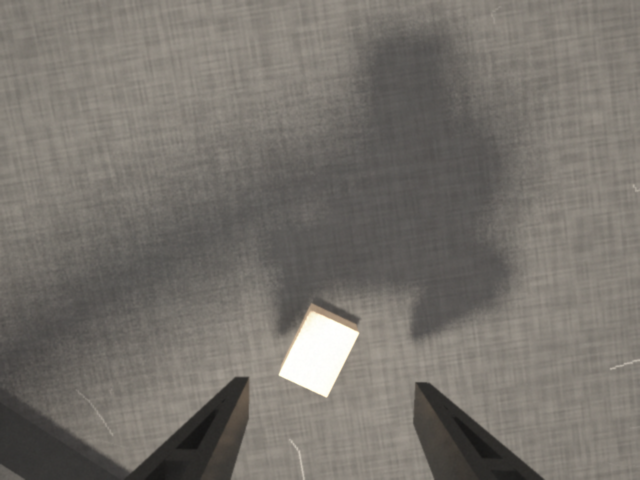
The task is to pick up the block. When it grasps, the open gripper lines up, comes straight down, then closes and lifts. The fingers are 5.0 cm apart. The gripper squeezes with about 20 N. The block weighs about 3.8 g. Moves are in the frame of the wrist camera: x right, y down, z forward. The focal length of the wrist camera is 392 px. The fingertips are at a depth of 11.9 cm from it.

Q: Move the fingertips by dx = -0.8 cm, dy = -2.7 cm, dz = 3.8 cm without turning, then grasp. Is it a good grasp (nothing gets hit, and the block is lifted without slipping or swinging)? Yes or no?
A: No

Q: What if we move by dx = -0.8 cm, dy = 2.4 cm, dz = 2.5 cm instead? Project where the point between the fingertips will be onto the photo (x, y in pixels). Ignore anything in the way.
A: (308, 439)

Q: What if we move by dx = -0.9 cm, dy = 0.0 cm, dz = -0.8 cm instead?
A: (300, 412)

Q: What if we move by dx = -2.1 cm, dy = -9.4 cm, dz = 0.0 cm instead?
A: (261, 90)

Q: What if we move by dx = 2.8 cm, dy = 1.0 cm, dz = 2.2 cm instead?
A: (408, 403)
